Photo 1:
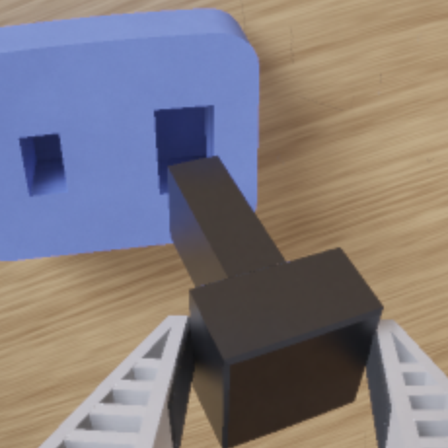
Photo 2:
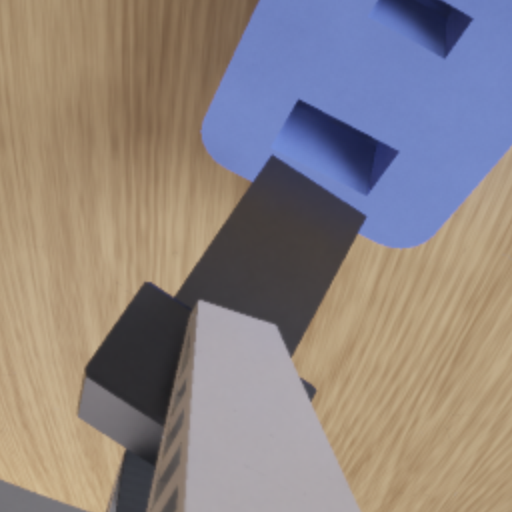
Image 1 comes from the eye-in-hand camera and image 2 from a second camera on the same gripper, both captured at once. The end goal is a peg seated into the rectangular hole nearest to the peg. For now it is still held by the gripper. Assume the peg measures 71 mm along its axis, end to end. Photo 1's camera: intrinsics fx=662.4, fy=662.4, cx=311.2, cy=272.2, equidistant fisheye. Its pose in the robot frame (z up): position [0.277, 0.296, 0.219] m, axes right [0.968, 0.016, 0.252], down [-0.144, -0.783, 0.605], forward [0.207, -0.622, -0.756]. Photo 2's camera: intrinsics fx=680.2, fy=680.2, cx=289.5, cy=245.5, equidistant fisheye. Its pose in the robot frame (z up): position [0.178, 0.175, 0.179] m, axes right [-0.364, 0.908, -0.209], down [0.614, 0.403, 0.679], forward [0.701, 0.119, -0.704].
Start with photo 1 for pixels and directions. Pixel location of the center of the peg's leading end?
(192, 197)
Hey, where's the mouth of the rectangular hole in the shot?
(185, 151)
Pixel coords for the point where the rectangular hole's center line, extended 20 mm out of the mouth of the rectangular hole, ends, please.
(192, 181)
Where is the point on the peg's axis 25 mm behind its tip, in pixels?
(224, 253)
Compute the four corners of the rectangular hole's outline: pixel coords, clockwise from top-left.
(153, 109), (214, 105), (215, 189), (159, 194)
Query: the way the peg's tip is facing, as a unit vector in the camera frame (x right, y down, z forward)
[-0.46, -0.68, 0.58]
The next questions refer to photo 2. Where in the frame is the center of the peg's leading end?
(308, 200)
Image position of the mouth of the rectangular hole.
(334, 149)
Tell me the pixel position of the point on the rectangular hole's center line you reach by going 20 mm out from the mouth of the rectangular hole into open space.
(321, 194)
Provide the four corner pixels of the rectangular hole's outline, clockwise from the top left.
(298, 98), (399, 151), (366, 196), (270, 147)
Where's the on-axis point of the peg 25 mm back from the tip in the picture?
(262, 276)
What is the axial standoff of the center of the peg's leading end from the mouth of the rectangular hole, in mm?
24.4 mm
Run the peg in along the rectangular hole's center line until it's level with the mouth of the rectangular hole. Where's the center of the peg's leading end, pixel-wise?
(325, 144)
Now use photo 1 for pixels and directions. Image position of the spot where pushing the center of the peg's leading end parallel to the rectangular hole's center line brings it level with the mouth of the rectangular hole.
(185, 158)
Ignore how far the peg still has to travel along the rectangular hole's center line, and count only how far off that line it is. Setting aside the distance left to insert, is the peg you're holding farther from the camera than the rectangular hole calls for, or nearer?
Farther
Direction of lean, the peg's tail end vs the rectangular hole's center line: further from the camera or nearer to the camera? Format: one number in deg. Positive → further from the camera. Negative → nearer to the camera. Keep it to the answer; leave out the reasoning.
+11
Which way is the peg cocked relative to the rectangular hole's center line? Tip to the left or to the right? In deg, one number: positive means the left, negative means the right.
+12
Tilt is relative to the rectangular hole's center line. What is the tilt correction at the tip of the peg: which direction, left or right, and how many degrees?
Right, 12°
